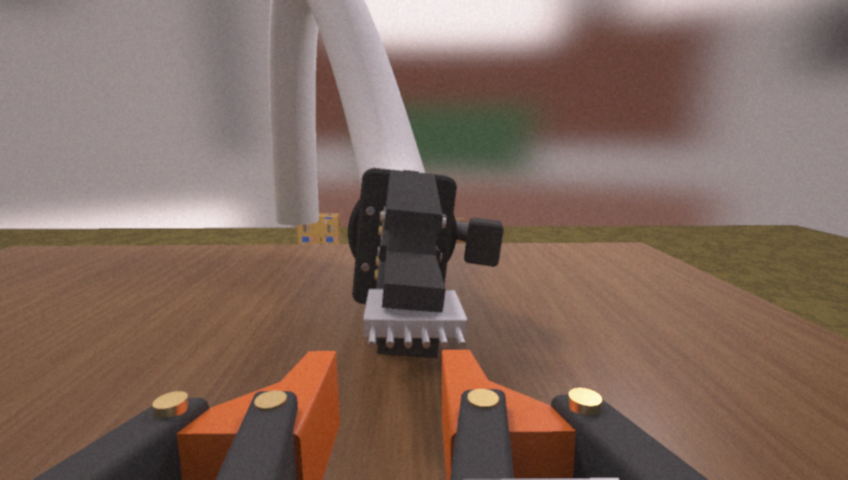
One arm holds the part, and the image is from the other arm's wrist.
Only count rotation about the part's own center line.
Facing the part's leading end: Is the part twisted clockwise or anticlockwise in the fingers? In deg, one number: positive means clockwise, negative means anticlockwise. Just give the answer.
-4.4
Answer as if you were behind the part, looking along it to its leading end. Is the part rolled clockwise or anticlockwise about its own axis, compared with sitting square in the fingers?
clockwise
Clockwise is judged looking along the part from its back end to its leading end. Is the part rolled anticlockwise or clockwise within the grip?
clockwise
